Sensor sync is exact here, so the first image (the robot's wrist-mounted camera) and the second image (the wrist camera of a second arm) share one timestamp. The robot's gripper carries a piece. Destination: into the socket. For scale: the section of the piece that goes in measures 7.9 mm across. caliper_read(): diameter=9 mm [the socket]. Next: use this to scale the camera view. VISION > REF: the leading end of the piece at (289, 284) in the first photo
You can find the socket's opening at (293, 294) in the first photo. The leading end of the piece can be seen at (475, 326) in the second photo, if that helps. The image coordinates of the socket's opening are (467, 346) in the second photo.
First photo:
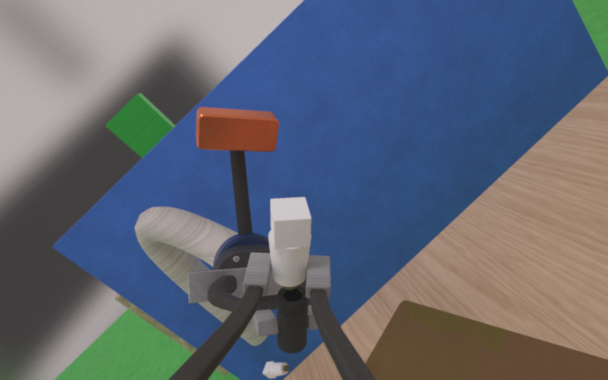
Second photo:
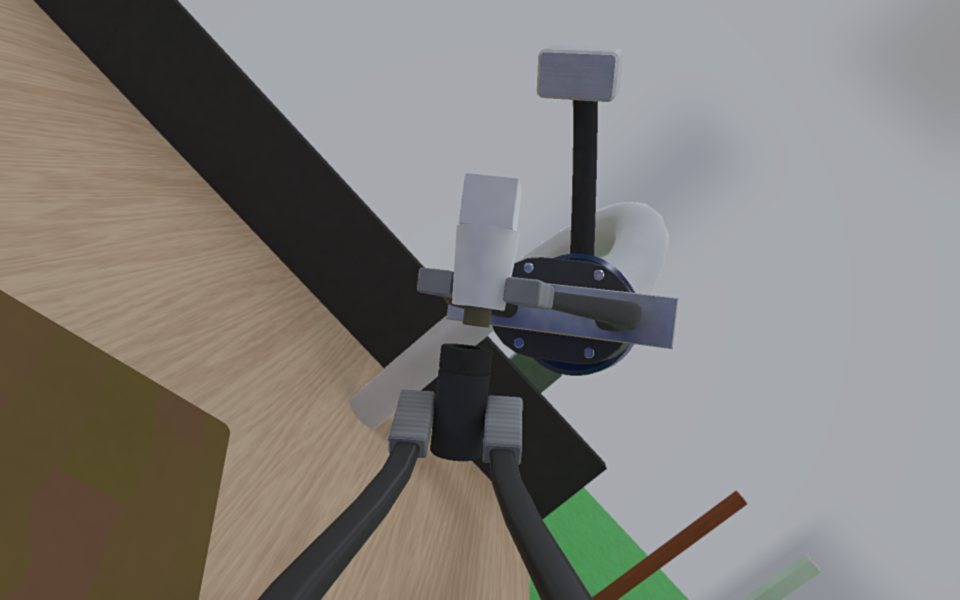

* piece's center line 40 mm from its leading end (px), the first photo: (290, 212)
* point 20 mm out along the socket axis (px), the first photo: (293, 260)
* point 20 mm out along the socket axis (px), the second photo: (474, 278)
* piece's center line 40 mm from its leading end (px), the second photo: (493, 189)
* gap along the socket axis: 6.3 mm
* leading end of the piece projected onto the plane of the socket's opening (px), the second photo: (473, 347)
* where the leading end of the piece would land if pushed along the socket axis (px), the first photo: (289, 294)
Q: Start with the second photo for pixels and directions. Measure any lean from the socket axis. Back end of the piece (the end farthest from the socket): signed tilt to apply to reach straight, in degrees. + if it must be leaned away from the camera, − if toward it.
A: -3°
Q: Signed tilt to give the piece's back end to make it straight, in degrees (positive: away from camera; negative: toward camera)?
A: -3°
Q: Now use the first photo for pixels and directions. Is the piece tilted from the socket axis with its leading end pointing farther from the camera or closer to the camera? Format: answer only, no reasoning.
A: farther
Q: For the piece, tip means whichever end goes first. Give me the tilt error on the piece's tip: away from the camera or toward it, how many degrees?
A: Away from the camera, 3°
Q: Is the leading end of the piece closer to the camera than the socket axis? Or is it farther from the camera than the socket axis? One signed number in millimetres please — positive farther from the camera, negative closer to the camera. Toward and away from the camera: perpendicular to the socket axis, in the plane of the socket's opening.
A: -0.2
